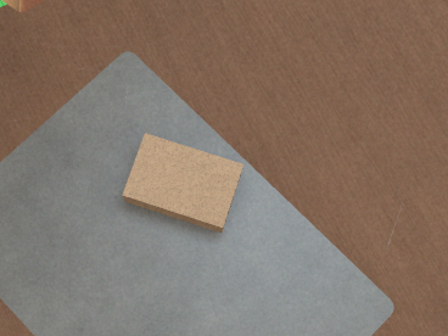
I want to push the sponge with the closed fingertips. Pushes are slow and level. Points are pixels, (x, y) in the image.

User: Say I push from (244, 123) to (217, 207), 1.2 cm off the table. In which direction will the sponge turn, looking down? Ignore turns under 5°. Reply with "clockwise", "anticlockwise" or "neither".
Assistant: clockwise
